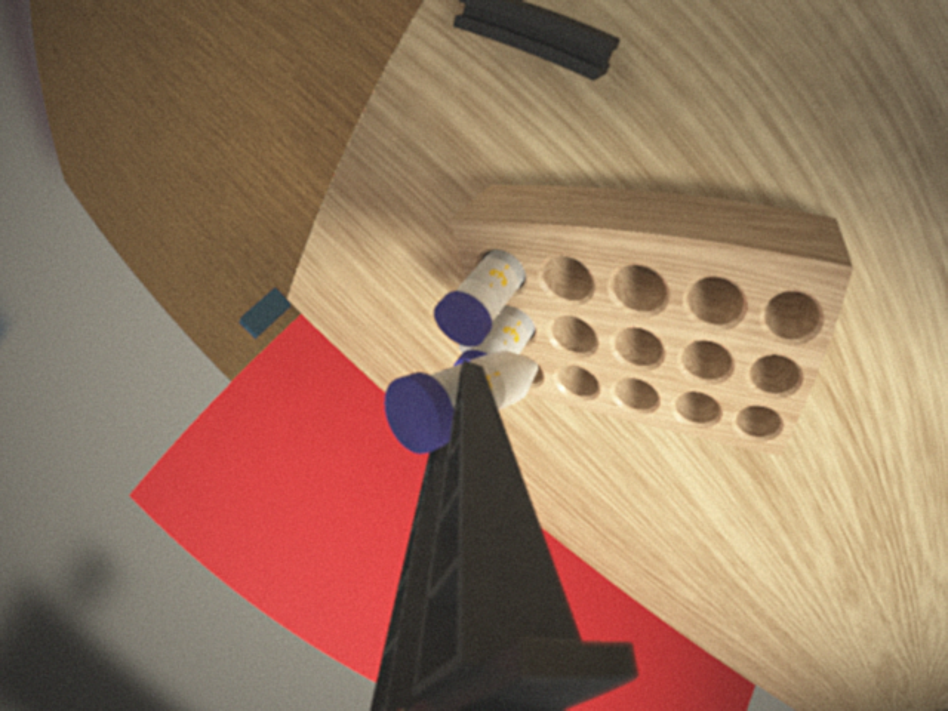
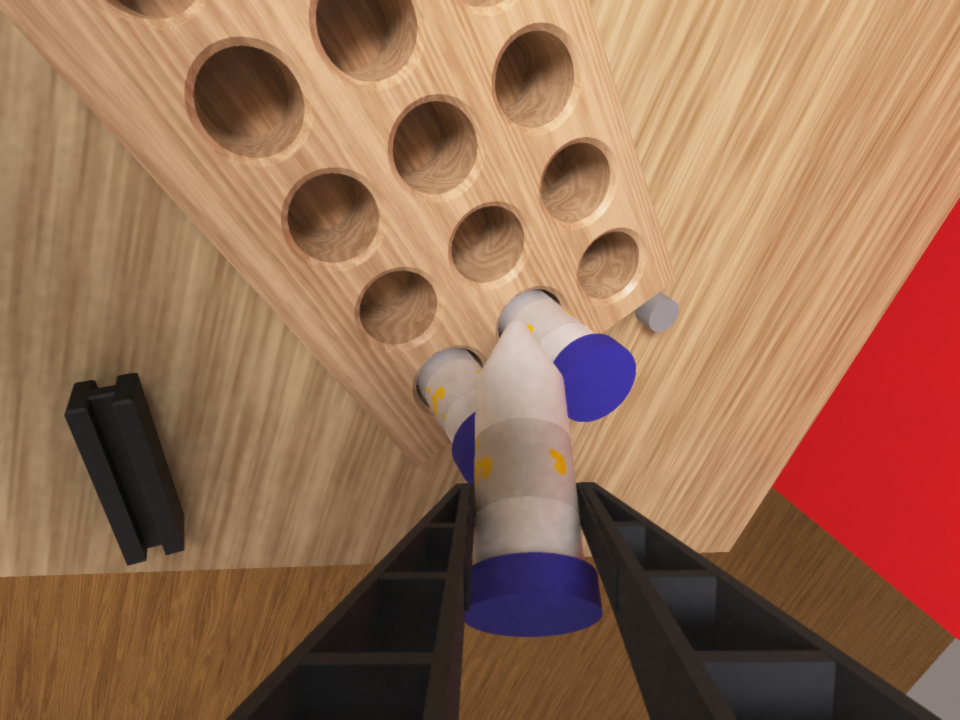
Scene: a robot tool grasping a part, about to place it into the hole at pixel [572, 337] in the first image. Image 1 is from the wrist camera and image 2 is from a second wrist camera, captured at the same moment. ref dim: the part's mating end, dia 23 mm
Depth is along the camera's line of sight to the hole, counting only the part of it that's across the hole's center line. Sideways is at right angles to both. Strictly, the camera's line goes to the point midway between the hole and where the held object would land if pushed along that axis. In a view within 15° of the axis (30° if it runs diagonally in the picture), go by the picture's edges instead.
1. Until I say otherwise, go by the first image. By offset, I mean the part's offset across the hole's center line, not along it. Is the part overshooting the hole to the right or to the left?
left

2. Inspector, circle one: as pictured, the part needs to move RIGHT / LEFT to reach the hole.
Right

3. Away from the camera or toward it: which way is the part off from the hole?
toward

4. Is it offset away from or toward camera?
Toward

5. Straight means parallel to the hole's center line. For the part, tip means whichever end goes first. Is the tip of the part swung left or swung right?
It's swung right.

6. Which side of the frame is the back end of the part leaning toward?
Left

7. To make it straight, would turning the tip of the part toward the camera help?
Yes

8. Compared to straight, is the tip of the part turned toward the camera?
No

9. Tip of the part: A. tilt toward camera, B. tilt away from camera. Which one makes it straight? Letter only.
A
